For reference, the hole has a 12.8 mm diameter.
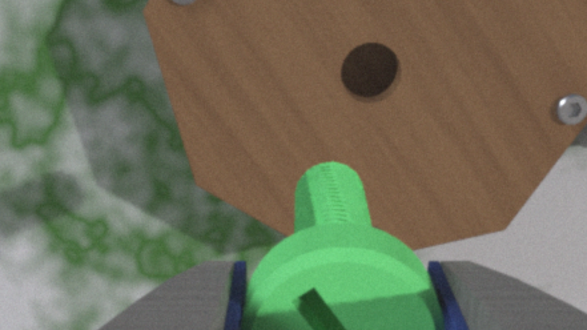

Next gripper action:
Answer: Shift the grasped part 10.4 mm right and 12.9 mm up in the image. Then push it straight in.
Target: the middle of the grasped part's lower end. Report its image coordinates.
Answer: [329, 194]
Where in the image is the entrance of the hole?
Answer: [370, 73]
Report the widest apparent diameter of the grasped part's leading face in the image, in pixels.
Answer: 68 px
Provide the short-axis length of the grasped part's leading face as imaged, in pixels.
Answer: 64 px
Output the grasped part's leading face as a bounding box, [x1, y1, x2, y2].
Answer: [295, 161, 363, 226]
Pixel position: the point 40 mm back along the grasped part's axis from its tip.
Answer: [338, 297]
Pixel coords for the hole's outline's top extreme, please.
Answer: [372, 42]
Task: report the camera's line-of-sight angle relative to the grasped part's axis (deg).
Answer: 19 deg
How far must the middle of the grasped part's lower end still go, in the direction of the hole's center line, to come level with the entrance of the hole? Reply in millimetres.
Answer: Can't tell exactly when looking along the axis: probably 37 to 55 mm. A side view would help.
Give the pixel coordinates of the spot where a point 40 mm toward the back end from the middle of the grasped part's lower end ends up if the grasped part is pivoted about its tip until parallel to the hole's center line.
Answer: [343, 297]
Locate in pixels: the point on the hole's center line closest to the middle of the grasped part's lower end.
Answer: [394, 119]
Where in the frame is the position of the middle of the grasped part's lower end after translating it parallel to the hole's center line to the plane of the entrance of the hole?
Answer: [321, 132]
